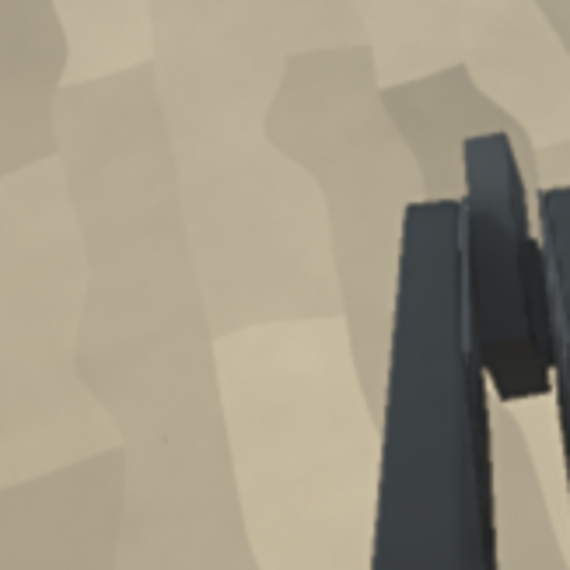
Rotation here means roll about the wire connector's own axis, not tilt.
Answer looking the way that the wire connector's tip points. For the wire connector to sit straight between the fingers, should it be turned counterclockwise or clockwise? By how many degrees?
Clockwise, 8°
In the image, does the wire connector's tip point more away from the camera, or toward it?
Away
